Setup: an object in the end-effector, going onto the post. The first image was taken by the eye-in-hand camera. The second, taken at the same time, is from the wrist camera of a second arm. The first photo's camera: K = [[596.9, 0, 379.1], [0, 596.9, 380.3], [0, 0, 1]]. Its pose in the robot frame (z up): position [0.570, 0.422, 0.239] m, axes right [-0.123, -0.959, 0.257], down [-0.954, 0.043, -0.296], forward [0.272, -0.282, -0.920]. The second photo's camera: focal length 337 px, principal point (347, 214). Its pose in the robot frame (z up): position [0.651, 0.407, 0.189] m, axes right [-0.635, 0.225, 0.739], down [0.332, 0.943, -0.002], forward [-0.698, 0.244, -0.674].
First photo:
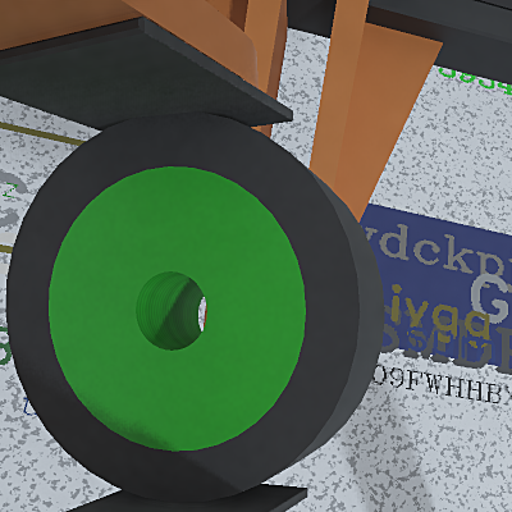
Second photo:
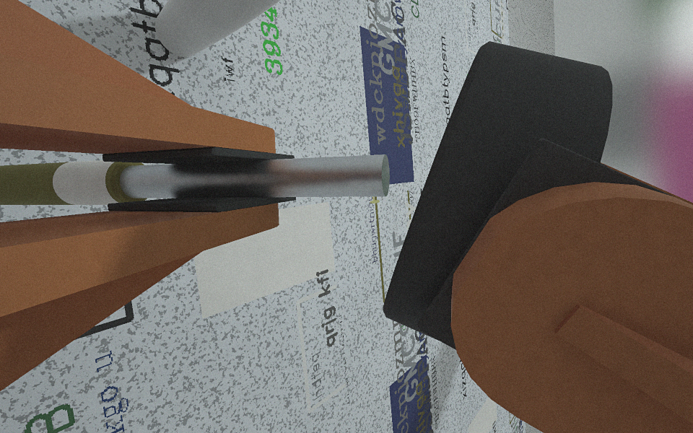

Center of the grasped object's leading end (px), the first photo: (228, 316)
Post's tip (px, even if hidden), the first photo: (248, 316)
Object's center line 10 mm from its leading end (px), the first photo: (189, 312)
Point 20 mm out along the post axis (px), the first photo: (234, 317)
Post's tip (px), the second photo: (385, 175)
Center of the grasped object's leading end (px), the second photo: (430, 187)
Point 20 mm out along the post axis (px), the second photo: (517, 172)
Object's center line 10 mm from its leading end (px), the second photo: (492, 208)
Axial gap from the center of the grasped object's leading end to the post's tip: 7.3 mm
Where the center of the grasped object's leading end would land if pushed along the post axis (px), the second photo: (386, 187)
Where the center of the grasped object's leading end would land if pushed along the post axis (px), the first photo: (233, 315)
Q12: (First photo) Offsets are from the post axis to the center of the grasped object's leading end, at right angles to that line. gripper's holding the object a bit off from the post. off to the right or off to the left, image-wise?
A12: to the left
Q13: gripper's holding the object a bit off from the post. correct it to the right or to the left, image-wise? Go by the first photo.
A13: to the right
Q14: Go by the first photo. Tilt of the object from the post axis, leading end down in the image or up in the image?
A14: Down
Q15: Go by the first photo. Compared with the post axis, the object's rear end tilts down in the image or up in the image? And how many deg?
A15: Up, 3°
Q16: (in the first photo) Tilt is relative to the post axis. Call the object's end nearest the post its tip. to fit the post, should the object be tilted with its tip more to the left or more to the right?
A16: left
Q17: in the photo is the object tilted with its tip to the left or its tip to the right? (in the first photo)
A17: right
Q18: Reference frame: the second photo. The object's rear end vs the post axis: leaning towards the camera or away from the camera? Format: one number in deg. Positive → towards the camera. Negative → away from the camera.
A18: -1
